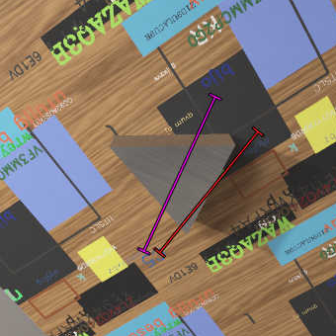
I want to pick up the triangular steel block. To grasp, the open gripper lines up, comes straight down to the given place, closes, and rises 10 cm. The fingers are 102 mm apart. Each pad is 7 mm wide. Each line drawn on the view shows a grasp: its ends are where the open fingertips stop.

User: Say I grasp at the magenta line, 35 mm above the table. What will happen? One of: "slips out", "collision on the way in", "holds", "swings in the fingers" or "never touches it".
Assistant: never touches it
